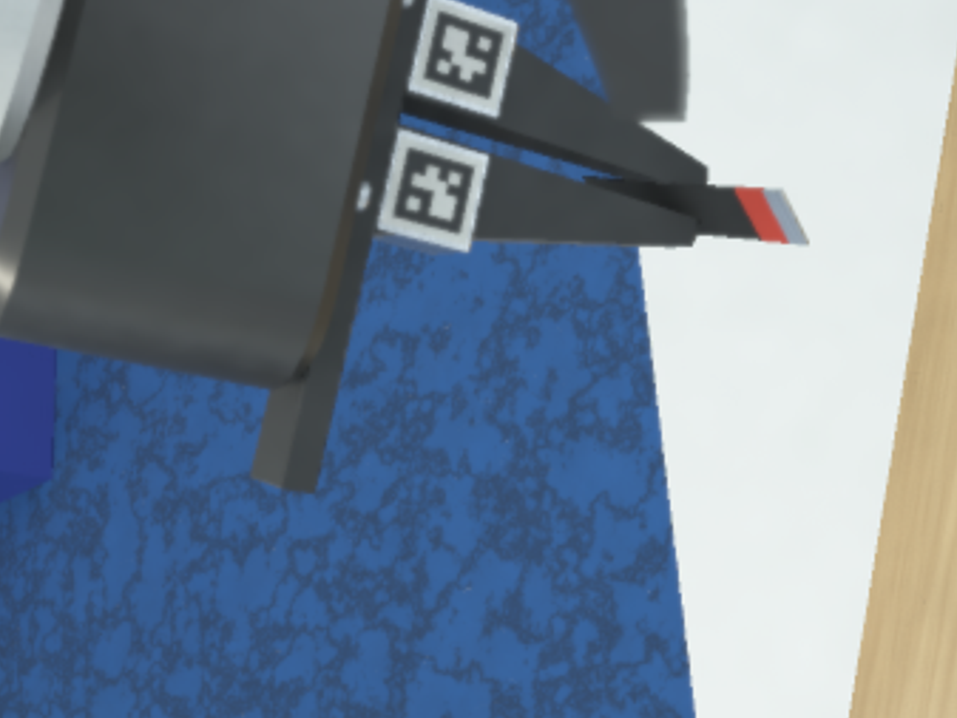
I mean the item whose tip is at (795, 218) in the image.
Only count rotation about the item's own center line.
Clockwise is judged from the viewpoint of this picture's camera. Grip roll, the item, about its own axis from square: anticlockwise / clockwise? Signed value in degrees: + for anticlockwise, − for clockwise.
-27
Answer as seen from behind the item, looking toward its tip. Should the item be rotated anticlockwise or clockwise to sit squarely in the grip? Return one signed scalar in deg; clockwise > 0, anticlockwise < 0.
+27
